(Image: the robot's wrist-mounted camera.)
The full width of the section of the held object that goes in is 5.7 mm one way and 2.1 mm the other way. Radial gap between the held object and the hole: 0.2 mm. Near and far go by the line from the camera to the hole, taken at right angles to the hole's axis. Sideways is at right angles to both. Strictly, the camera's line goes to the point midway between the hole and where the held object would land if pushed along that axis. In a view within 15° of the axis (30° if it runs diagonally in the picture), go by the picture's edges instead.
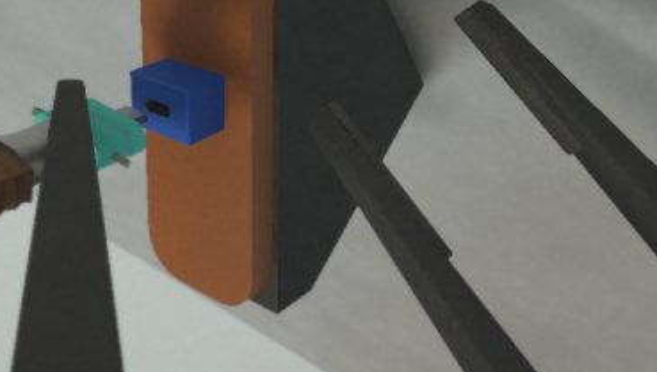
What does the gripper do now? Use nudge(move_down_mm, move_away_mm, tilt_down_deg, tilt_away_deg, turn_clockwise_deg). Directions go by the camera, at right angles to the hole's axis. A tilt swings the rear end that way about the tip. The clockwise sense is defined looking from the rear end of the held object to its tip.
nudge(0.3, -2.2, 1, 3, -7)
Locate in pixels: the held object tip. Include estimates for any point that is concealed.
[136, 114]
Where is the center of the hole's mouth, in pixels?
[157, 108]
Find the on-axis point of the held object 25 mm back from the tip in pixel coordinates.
[24, 158]
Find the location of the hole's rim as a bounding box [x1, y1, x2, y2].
[145, 98, 170, 117]
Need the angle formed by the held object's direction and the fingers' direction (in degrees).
48°
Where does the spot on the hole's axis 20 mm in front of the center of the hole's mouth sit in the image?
[69, 144]
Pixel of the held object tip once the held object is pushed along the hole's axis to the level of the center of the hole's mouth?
[149, 109]
